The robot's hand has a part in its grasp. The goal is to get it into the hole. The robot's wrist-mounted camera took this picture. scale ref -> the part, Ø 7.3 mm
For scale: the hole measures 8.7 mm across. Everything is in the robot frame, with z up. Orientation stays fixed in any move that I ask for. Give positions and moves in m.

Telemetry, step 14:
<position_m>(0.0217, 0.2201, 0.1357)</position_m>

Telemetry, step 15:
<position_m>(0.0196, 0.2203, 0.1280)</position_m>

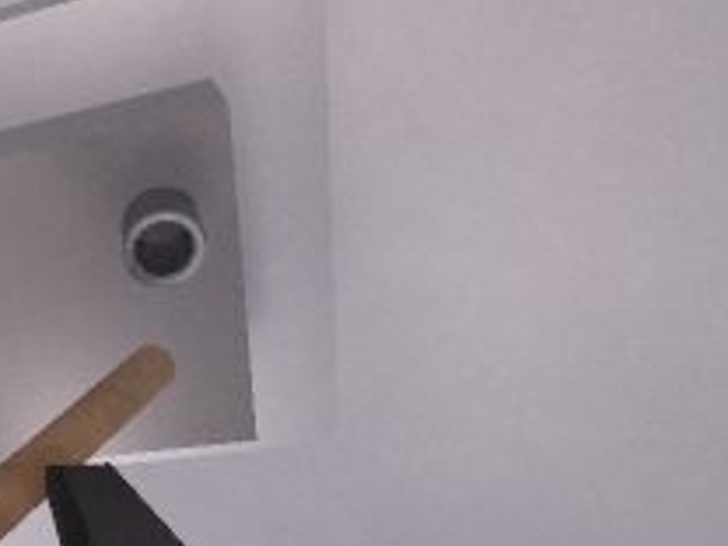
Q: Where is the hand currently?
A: (0.0196, 0.2203, 0.1280)
